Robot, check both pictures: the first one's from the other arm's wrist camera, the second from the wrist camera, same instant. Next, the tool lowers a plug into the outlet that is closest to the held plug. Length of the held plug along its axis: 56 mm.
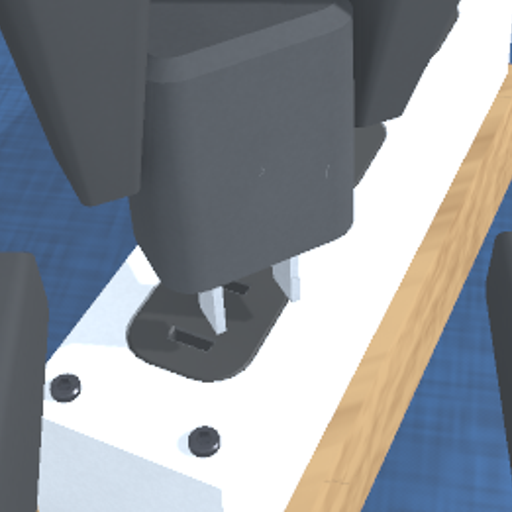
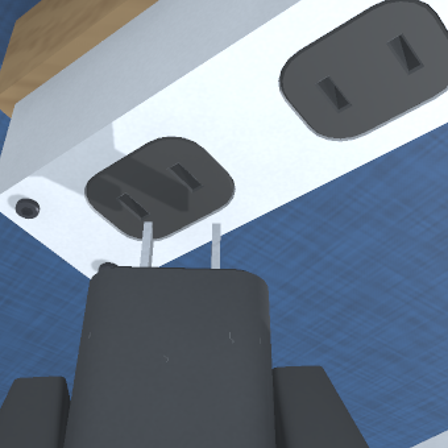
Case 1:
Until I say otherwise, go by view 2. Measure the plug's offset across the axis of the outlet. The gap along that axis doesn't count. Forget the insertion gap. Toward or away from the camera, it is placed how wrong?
Too far away from the camera
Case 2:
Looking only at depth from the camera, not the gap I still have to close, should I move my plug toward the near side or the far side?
Toward the near side.
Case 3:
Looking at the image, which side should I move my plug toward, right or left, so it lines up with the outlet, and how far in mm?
Left, 5 mm
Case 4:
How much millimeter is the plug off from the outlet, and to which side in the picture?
5 mm to the right
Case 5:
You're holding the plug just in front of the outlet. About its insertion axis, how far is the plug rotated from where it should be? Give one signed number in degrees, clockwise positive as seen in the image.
+37.8°
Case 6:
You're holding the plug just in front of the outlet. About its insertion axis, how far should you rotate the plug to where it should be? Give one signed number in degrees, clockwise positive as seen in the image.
-37.8°
